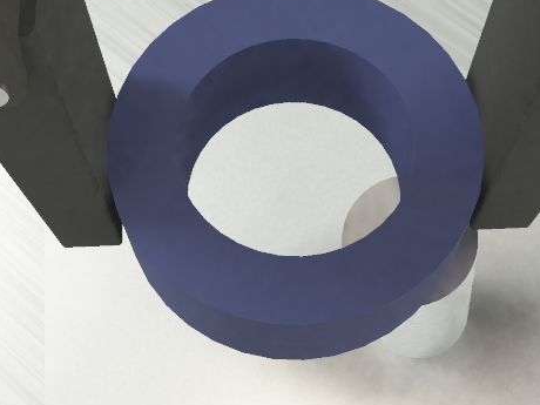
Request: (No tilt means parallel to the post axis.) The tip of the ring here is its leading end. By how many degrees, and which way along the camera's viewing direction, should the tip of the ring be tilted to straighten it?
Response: 4° away from the camera
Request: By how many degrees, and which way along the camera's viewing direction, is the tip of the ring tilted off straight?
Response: 4° toward the camera
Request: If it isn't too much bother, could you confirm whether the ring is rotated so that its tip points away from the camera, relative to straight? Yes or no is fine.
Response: No
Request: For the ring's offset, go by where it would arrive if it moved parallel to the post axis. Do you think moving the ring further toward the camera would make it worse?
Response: No
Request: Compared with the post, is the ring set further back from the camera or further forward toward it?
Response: Further back
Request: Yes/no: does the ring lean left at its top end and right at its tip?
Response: no
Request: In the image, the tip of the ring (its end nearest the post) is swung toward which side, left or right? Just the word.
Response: left
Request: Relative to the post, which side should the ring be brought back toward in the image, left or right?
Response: Right
